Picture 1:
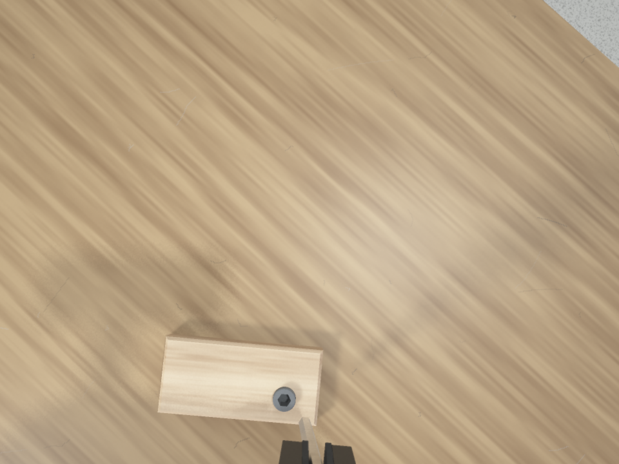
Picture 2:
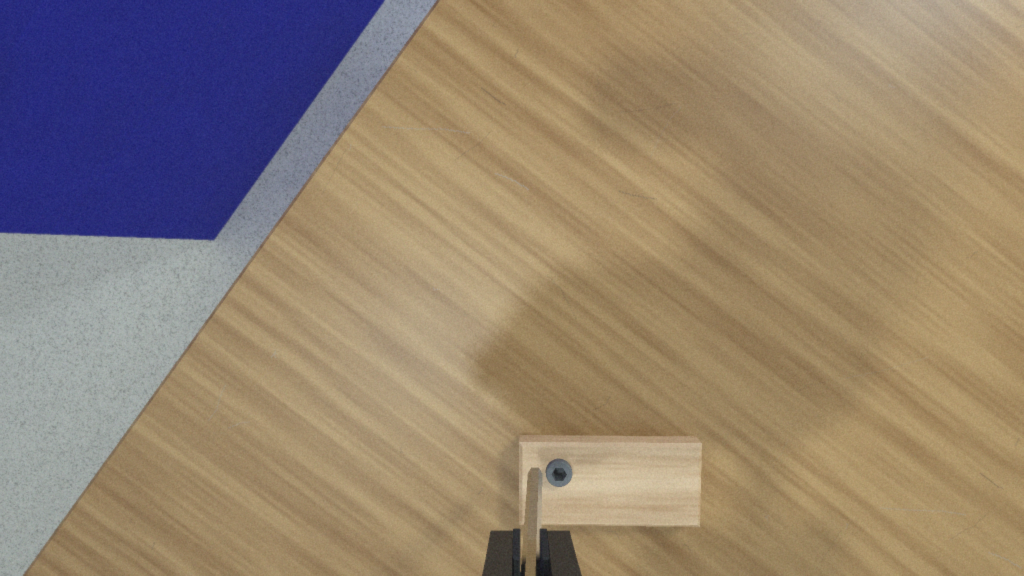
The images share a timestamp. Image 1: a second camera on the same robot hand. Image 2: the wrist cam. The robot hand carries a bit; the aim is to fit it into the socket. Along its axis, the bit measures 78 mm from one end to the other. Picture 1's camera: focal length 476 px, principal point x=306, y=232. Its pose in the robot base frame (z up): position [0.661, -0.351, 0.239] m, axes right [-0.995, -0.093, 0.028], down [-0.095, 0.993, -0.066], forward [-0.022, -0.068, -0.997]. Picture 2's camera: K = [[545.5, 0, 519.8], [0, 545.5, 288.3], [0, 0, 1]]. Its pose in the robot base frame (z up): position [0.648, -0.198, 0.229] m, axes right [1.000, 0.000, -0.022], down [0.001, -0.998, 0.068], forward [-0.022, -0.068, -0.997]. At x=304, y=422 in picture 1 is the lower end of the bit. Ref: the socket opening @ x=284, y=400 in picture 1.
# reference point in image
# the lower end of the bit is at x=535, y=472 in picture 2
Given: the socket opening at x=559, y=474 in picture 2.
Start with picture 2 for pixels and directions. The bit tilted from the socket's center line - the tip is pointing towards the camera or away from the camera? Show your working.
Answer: If it were straight, the bit would be seen about 23° from end-on
It's seen about 27° from end-on
Its tail end leans 27 - 23 = 4° away from the camera, so its tip points towards the camera
So: towards
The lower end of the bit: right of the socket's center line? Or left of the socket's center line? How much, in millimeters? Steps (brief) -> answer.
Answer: Tip at x=535, y=472, socket at x=559, y=474
Gap along the axis ≈ 11.8 mm
Pushed straight in, it lands at x=534, y=461
Its miss has a component of 23.2 px left
Scale that way ≈ 2.47 px/mm
Offset = 23.2 / 2.47 = 9.4 mm
So: left, 9.4 mm
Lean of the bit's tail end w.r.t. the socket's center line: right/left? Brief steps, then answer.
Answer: Tip at x=535, y=472
50 mm back along its center line: x=531, y=555
If it were straight, that would be at x=536, y=542
The difference has a component of 5.5 px left
At about 3.42 px/mm, that's 5.5 / 3.42 = 1.6 mm
Its tail end leans asin(1.6 / 50) = 2° that way, so its tip points right
So: left
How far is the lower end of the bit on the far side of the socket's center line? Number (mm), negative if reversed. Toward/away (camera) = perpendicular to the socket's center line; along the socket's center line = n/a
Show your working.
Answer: Picture 2: tip at x=535, y=472, socket at x=559, y=474
Picture 1: tip at x=304, y=422, socket at x=284, y=400
Let g be the gap along the axis, d the offset away from picture 2's camera, and s the offset to the right in picture 2
s ≈ -9.4 mm
In picture 2 it looks -1.6 mm out along the axis: 0.39 g + 0.92 d + 0.05 s = -1.6
In picture 1 it looks 8.8 mm out along the axis: 0.27 g - 0.96 d + 0.04 s = 8.8
Solving: g = 11.8 mm, d = -6.2 mm
So: -6.2
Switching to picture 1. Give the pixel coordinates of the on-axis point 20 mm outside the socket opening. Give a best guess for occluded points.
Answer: x=283, y=413
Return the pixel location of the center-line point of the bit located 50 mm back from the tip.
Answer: x=313, y=460
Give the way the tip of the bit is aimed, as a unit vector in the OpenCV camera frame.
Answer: [-0.06, 0.15, 0.99]
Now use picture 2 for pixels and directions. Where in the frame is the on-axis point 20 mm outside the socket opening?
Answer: x=561, y=496
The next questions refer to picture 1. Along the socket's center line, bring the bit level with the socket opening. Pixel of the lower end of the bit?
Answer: x=304, y=414
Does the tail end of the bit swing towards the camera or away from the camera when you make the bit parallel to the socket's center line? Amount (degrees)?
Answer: away, 5 deg
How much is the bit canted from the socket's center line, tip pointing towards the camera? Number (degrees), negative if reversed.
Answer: -5
